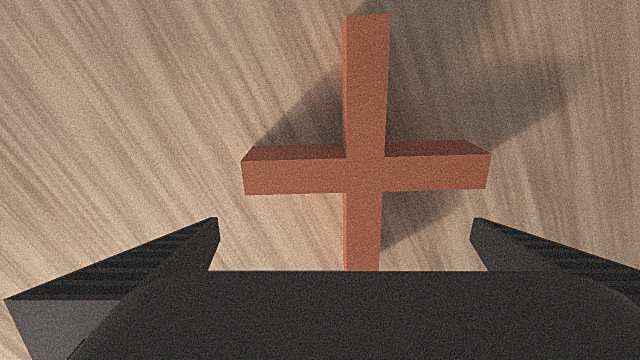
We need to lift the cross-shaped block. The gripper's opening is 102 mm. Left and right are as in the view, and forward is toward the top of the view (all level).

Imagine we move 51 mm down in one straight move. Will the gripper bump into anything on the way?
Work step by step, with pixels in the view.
Path of the gripper's tip: (345, 228) to (338, 182)
Height above the table: 74 mm to 23 mm
After 43 mm, a finger hits the cross-shaped block at (441, 178).
Answer: Yes.

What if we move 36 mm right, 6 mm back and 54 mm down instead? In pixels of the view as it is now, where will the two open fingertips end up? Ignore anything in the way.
(311, 190) and (488, 190)

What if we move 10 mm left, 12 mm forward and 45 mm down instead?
(223, 166) and (416, 166)

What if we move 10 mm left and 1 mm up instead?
(194, 229) and (447, 229)
